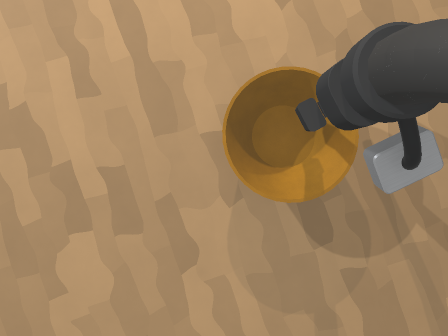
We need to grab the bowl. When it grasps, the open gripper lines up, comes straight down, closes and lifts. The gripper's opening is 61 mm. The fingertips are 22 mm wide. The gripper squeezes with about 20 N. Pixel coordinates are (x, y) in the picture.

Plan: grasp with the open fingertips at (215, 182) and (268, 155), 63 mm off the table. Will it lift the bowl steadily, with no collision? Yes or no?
No
